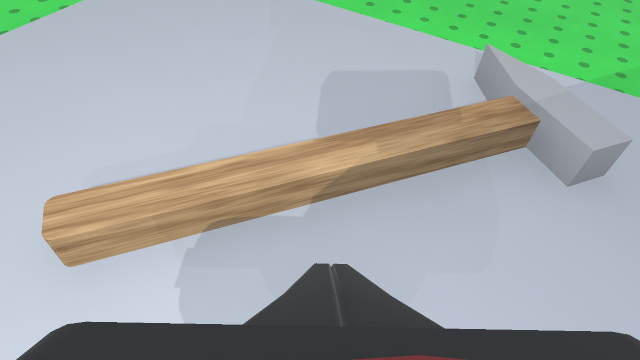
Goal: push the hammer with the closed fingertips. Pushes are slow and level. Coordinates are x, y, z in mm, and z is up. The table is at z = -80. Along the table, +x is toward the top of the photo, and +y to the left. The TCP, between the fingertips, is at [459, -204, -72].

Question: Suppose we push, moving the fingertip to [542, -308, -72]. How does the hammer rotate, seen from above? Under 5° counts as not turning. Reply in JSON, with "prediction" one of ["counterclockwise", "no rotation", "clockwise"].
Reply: {"prediction": "no rotation"}

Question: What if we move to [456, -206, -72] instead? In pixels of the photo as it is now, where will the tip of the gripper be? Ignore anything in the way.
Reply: [335, 278]

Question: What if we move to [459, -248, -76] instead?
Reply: [447, 280]

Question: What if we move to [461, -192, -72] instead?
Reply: [298, 265]

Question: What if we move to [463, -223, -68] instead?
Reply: [383, 257]

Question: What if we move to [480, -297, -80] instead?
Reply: [551, 240]
